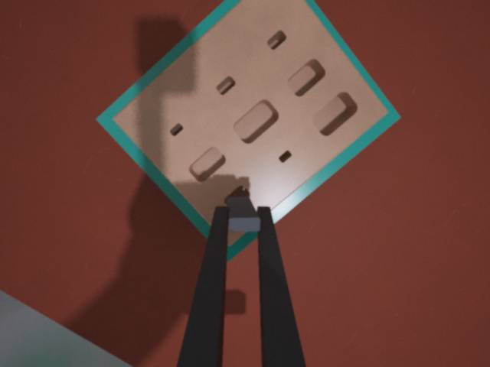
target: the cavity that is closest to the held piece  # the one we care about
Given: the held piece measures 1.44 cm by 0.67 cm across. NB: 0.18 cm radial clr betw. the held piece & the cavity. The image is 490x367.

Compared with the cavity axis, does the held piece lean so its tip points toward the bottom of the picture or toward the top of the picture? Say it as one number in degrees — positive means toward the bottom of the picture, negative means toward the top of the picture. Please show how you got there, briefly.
Tip at (238, 201)
30 mm back along its center line: (241, 213)
If it were straight, that would be at (239, 212)
The difference has a component of 1.0 px toward the bottom of the picture
At about 1.81 px/mm, that's 1.0 / 1.81 = 0.6 mm
Its rear end leans asin(0.6 / 30) = 1° that way, so its tip points toward the top of the picture
Answer: -1
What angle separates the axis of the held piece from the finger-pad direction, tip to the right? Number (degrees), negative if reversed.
-4
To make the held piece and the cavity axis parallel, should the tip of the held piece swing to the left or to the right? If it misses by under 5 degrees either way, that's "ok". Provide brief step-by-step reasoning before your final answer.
Tip at (238, 201)
30 mm back along its center line: (241, 213)
If it were straight, that would be at (239, 212)
The difference has a component of 2.6 px to the right
At about 1.86 px/mm, that's 2.6 / 1.86 = 1.4 mm
Its rear end leans asin(1.4 / 30) = 3° that way, so its tip points to the left
Answer: ok
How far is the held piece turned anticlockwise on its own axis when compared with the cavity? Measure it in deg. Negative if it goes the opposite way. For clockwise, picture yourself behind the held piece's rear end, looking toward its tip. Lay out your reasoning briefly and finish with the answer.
Across its tip, its midline runs from (227, 201) to (249, 201)
Matched to the cavity, that would run from (230, 208) to (247, 194)
So it's rolled about 41° clockwise
Answer: -41
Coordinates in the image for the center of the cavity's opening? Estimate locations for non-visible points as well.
(236, 197)
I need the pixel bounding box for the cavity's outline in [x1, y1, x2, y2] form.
[222, 183, 251, 211]
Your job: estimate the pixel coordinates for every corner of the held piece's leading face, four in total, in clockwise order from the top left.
(227, 196), (249, 196), (249, 206), (227, 206)
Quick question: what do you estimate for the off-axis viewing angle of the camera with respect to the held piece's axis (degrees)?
13
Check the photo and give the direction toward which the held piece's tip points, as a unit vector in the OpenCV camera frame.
[-0.08, -0.15, 0.99]
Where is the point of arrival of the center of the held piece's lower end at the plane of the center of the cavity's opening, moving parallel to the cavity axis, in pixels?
(238, 198)
